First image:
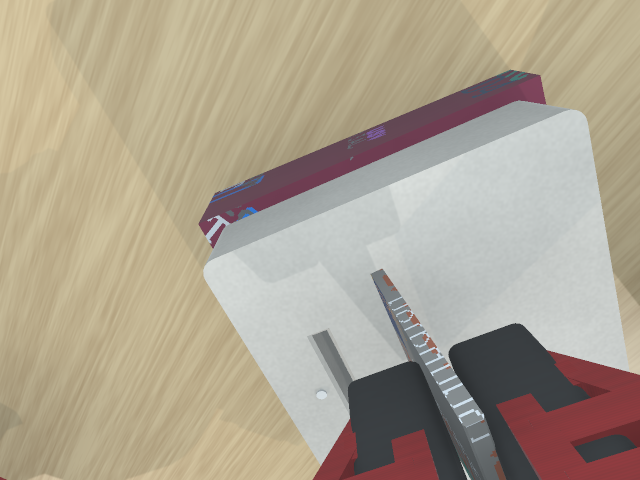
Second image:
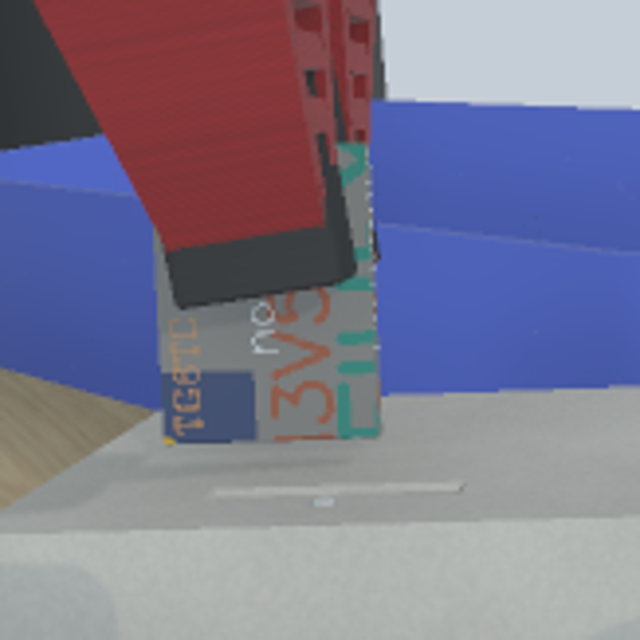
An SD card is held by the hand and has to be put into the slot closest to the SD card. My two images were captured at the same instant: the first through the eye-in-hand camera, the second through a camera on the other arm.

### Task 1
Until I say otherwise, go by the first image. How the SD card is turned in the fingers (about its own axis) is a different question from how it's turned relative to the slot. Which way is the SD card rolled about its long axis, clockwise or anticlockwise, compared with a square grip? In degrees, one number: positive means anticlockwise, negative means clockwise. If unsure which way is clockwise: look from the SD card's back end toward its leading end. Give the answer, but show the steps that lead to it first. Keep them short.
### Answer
Across its leading end, its midline runs from [394, 330] to [406, 325]
Square in the fingers, that would run from [394, 330] to [406, 325]
So it's rolled about 0°
=> 0
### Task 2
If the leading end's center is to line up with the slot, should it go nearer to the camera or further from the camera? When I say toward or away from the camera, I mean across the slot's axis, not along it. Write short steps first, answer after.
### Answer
The first image: leading end at [400, 328], slot at [345, 384]
The second image: leading end at [273, 440], slot at [334, 490]
Let g be the gap along the axis, d the offset away from the first image's camera, and s the offset to the right in the first image
s ≈ 11.7 mm
In the first image it looks -8.0 mm out along the axis: 0.68 g + 0.73 d - 0.08 s = -8.0
In the second image it looks 6.1 mm out along the axis: 0.97 g - 0.1 d + 0.22 s = 6.1
Solving: g = 2.4 mm, d = -11.9 mm
=> Further
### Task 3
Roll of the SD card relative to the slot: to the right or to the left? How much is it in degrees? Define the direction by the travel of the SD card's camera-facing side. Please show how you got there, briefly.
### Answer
Across its leading end, its midline runs from [394, 330] to [406, 325]
Matched to the slot, that would run from [394, 330] to [406, 325]
So it's rolled about 0°
=> 0 degrees
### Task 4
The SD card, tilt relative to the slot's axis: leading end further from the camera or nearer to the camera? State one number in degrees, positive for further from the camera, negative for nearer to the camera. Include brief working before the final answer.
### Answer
Leading end at [400, 328]
20 mm back along its center line: [452, 414]
If it were straight, that would be at [434, 421]
The difference has a component of 2.5 px nearer to the camera
At about 5.88 px/mm, that's 2.5 / 5.88 = 0.4 mm
Its back end leans asin(0.4 / 20) = 1° that way, so its leading end points further from the camera
=> 1
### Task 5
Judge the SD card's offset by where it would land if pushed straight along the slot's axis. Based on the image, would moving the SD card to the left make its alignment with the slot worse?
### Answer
No
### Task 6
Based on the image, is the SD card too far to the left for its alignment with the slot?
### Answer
No
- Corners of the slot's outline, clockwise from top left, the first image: [312, 337], [327, 332], [376, 426], [362, 431]
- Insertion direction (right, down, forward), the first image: [-0.03, -0.39, 0.92]
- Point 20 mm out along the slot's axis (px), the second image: [319, 293]
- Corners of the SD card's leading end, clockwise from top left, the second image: [164, 445], [170, 443], [382, 436], [378, 438]
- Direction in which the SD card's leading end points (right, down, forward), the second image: [0.04, 1.00, 0.04]
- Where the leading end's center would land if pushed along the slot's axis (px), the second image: [274, 461]
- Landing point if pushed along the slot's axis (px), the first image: [397, 320]
